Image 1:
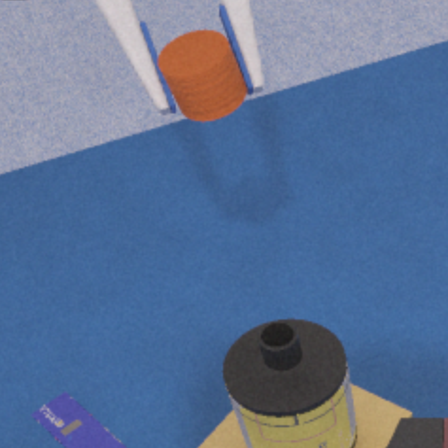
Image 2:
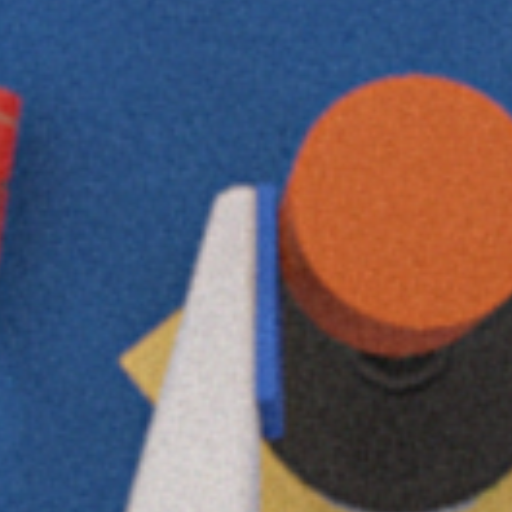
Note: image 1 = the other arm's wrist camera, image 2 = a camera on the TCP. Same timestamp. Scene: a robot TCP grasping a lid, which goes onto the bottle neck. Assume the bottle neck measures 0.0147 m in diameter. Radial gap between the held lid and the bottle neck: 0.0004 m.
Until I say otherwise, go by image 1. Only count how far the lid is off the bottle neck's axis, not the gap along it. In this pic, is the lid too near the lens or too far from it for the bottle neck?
Too far

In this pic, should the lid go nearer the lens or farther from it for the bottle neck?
Nearer

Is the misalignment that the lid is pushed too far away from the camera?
Yes

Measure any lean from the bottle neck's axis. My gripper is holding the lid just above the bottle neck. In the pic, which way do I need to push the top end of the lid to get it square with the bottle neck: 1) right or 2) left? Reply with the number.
1

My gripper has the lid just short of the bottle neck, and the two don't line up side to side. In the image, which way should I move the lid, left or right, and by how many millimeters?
Right, 1.5 mm
